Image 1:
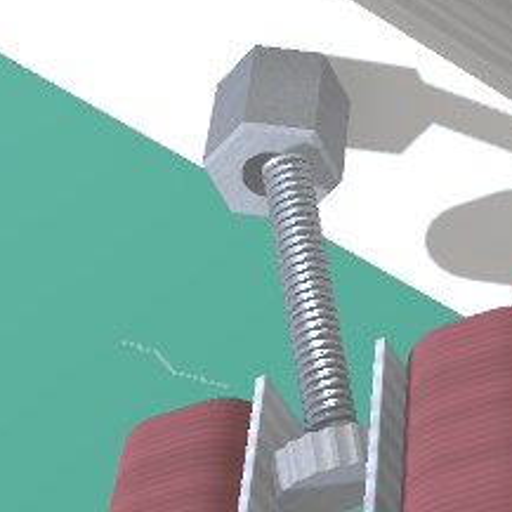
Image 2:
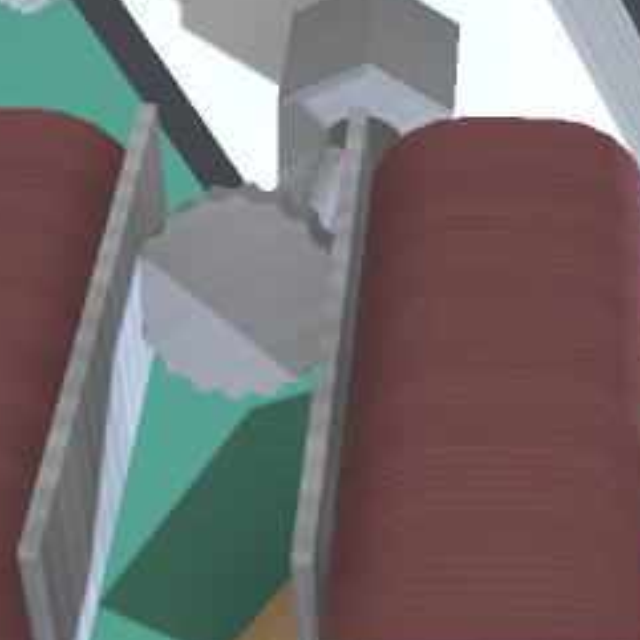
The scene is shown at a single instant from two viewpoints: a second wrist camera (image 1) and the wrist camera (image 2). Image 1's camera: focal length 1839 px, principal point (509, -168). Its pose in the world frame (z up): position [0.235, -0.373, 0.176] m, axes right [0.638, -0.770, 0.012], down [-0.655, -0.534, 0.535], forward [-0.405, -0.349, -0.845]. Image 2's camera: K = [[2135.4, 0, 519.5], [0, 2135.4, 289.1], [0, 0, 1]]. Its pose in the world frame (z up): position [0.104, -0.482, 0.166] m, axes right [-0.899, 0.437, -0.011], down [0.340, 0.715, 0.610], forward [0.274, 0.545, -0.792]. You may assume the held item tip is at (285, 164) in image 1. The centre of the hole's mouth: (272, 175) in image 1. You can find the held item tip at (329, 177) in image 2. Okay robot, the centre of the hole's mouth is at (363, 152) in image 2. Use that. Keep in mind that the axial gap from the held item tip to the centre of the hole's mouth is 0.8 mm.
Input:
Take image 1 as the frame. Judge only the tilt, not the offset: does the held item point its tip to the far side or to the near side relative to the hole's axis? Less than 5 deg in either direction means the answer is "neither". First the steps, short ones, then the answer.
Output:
If it were straight, the held item would be seen about 43° from end-on
It's seen about 61° from end-on
Its back end leans 61 - 43 = 18° to the far side, so its tip points to the near side
Final answer: Near side
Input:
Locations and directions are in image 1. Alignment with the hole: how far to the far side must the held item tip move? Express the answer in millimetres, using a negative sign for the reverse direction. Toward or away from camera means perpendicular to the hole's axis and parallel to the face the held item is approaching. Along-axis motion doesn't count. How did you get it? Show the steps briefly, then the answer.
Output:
Image 1: tip at (285, 164), hole at (272, 175)
Image 2: tip at (329, 177), hole at (363, 152)
Let g be the gap along the axis, d the offset away from image 1's camera, and s the offset to the right in image 1
s ≈ 1.0 mm
In image 1 it looks -1.0 mm out along the axis: 0.69 g + 0.73 d = -1.0
In image 2 it looks 1.7 mm out along the axis: 0.56 g - 0.75 d - 0.36 s = 1.7
Solving: g = 0.8 mm, d = -2.1 mm
Final answer: 2.1
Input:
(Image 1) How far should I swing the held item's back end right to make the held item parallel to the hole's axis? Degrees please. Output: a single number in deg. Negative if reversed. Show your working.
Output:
Tip at (285, 164)
20 mm back along its center line: (327, 401)
If it were straight, that would be at (260, 357)
The difference has a component of 73.9 px right
At about 13.83 px/mm, that's 73.9 / 13.83 = 5.3 mm
Its back end leans asin(5.3 / 20) = 15° that way, so its tip points left
Final answer: -15
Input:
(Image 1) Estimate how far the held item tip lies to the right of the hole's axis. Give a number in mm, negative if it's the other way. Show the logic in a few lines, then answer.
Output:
Tip at (285, 164), hole at (272, 175)
Gap along the axis ≈ 0.8 mm
Pushed straight in, it lands at (286, 157)
Its miss has a component of 11.8 px right
Scale that way ≈ 12.4 px/mm
Offset = 11.8 / 12.4 = 1.0 mm
Final answer: 1.0
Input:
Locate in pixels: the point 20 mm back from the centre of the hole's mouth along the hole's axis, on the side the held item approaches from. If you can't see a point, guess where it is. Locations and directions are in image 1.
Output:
(245, 367)
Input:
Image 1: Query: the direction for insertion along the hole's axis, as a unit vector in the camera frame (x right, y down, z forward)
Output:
[-0.01, -0.53, 0.84]
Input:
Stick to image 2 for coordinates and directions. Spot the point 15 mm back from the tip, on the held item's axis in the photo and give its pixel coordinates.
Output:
(282, 238)
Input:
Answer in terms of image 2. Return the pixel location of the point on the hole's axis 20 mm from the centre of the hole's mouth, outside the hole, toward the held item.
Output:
(335, 376)
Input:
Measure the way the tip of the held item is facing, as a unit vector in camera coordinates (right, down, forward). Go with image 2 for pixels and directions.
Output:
[0.07, -0.26, 0.96]
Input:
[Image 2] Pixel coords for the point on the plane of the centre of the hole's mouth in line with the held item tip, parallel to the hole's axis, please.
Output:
(330, 169)
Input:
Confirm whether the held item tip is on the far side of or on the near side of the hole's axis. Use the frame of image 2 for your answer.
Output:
Far side
